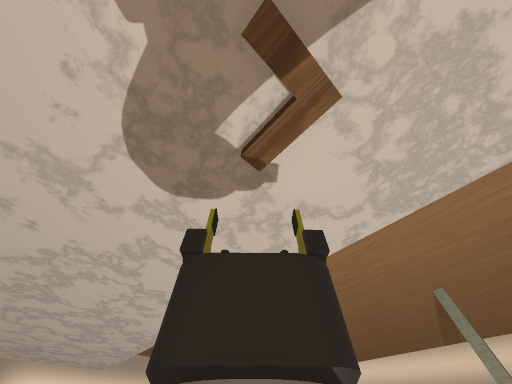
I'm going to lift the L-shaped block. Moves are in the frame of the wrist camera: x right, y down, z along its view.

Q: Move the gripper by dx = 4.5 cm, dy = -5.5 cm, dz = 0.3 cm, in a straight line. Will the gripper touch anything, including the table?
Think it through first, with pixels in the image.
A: Path of the gripper's tip: (255, 214) to (308, 148)
Height above the table: 5.6 cm to 1.9 cm
Nothing is in the way.
Answer: No
